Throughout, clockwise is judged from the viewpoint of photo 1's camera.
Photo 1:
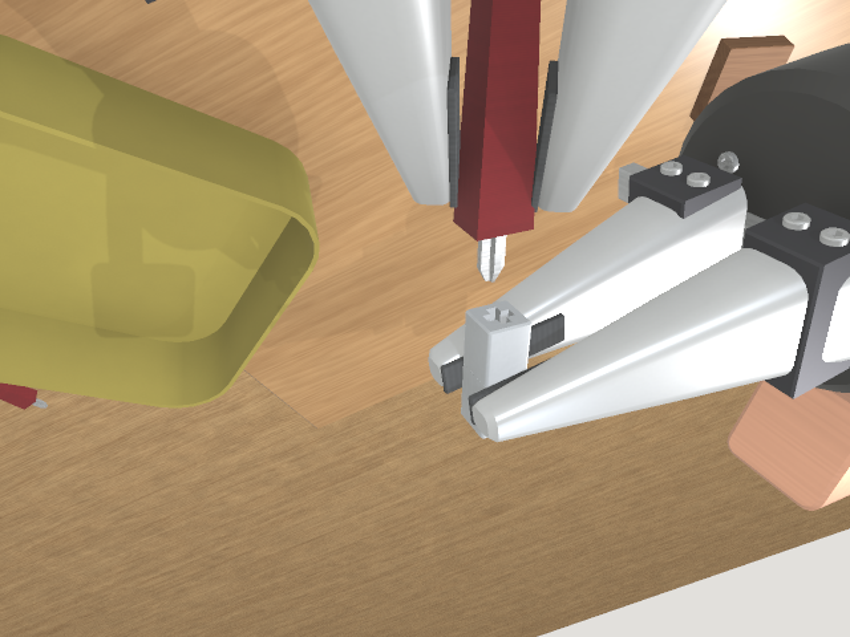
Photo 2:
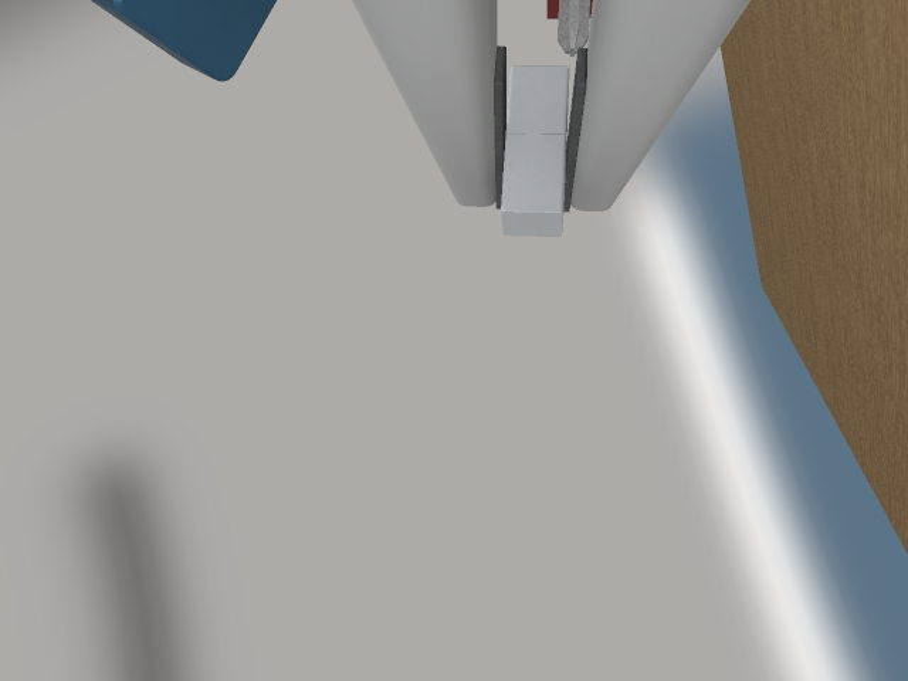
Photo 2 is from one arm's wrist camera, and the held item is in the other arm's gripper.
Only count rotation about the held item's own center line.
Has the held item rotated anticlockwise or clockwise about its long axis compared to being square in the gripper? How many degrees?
Anticlockwise, 31°

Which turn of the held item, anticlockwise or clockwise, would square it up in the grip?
Clockwise
